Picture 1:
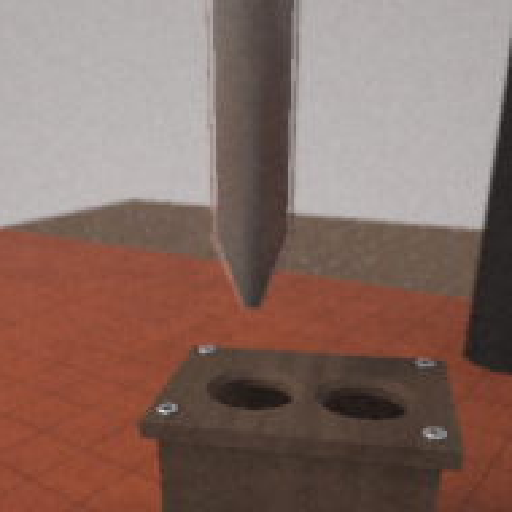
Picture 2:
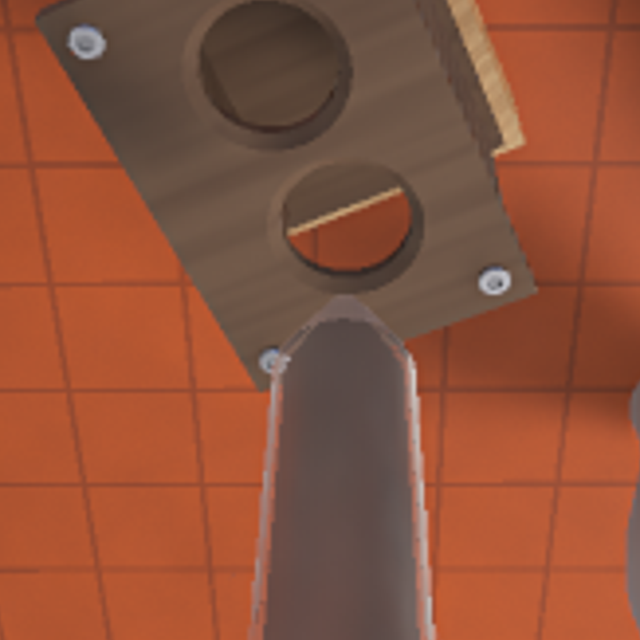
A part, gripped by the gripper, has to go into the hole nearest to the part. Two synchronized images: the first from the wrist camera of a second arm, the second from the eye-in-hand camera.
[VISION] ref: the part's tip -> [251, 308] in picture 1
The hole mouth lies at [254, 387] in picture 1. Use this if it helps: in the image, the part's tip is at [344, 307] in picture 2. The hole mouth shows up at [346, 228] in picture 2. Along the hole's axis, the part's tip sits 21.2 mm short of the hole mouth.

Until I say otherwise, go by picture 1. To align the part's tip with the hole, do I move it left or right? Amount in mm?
right, 0.7 mm
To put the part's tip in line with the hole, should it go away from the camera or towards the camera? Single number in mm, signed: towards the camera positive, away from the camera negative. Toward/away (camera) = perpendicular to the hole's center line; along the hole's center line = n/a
+0.5
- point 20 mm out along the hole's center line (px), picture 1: [254, 313]
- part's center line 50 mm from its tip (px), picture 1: [252, 76]
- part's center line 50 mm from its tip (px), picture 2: [342, 558]
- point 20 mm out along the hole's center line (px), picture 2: [345, 297]
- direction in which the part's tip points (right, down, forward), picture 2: [0.00, -0.57, 0.82]
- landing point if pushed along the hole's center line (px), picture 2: [345, 233]
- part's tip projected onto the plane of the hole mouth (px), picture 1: [251, 386]
